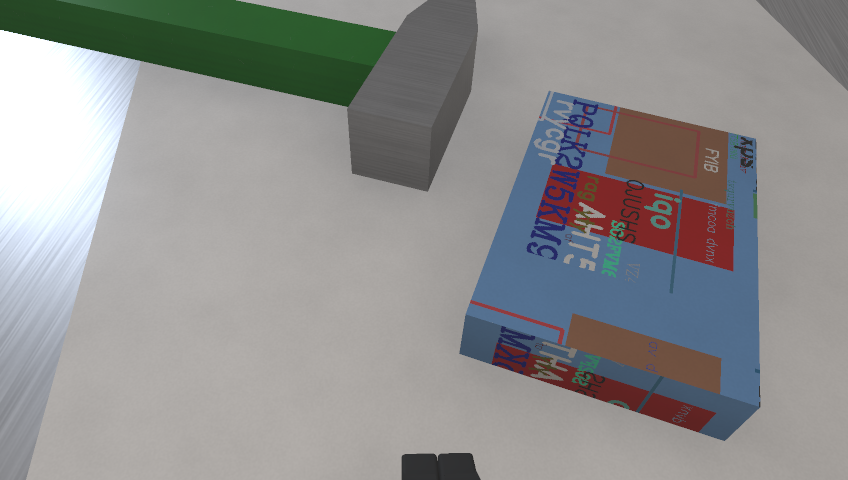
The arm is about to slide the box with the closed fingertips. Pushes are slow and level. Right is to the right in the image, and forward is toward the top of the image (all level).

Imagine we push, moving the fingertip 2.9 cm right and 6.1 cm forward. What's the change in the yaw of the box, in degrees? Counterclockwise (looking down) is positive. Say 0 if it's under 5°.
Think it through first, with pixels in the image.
The push goes from (437, 465) to (527, 270).
In the image, it goes mostly up.
The center of mass is at (621, 236). Projected to the push's height, it's at (625, 227).
The push's line passes left of the center of mass.
Pushing up, left of the center of mass, turns it clockwise.
Answer: -8
